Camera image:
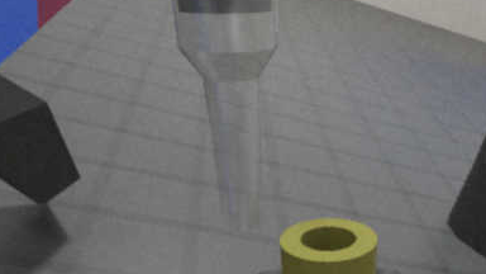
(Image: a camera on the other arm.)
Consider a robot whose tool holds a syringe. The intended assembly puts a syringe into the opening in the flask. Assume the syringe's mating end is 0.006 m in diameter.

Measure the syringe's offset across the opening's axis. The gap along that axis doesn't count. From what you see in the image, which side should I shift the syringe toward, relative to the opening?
The right
